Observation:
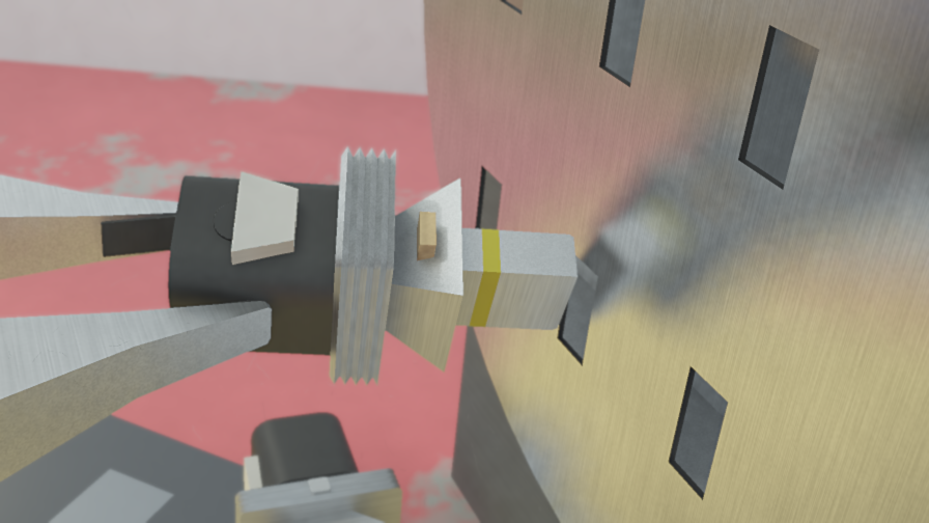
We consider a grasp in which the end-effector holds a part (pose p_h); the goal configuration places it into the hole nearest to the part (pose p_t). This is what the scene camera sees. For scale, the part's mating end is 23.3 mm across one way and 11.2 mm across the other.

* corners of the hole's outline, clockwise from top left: (570, 250), (597, 276), (582, 366), (556, 338)
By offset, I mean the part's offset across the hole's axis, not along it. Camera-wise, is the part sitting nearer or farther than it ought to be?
nearer
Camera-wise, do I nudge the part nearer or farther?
farther
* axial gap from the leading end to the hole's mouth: 3.4 mm
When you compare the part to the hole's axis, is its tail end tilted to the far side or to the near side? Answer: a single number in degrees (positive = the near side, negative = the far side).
-16.2
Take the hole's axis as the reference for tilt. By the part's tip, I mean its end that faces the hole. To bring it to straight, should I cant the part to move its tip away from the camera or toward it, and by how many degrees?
Tip away from the camera, 16.2°
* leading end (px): (565, 283)
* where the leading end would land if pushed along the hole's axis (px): (578, 281)
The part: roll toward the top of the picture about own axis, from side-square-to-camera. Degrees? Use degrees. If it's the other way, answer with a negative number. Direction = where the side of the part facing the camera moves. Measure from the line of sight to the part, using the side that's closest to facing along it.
+33.2
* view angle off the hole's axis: 60.9°
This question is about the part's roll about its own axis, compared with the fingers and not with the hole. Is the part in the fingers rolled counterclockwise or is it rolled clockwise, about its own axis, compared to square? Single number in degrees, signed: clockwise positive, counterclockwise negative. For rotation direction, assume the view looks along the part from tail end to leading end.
+26.6
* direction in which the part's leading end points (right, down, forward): [0.99, 0.06, 0.12]
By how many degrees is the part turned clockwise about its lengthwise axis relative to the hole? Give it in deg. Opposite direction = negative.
+26.4
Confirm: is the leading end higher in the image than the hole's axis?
yes
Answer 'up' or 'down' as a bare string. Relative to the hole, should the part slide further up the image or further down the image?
down
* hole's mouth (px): (576, 308)
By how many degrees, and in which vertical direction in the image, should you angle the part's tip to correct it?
12.7° up
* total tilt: 20.5°
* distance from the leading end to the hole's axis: 6.8 mm
